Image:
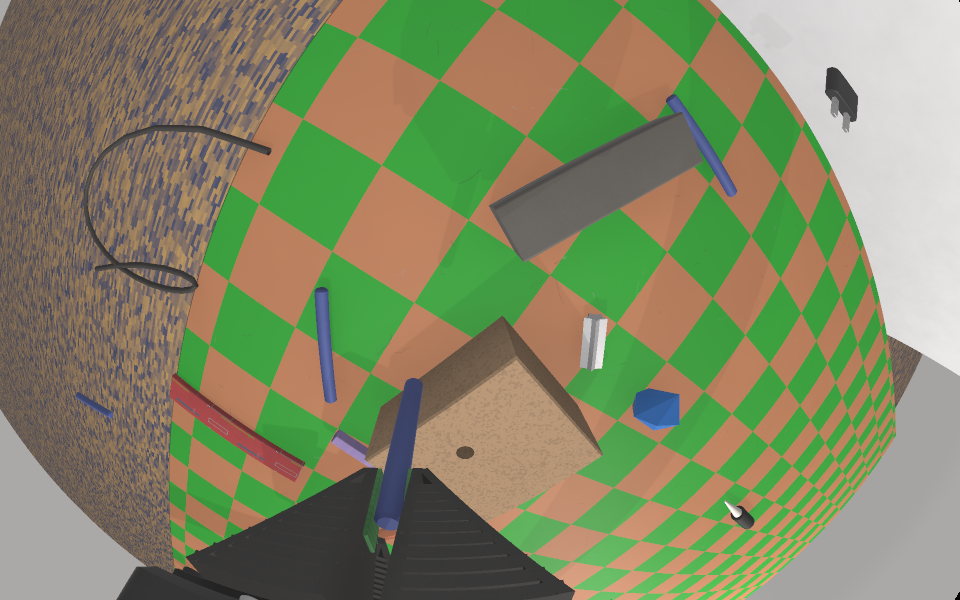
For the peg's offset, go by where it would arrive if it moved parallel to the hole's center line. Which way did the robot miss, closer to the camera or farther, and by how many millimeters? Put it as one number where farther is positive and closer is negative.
-38 mm
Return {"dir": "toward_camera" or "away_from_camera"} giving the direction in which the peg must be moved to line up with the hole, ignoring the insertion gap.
{"dir": "away_from_camera"}
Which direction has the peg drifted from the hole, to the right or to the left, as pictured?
It has drifted to the left.
